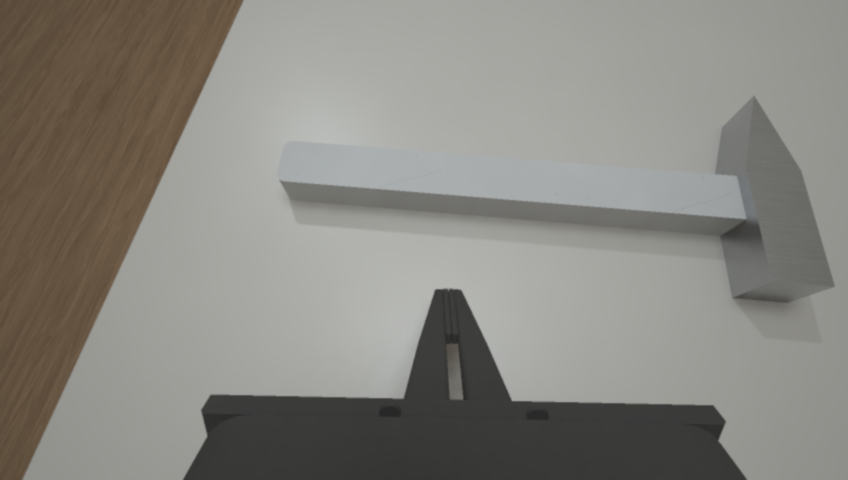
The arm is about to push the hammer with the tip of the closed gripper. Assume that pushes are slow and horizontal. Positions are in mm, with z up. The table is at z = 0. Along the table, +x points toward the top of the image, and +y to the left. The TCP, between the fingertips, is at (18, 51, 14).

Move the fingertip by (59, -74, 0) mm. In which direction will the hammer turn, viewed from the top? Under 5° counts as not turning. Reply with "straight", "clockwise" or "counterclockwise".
clockwise
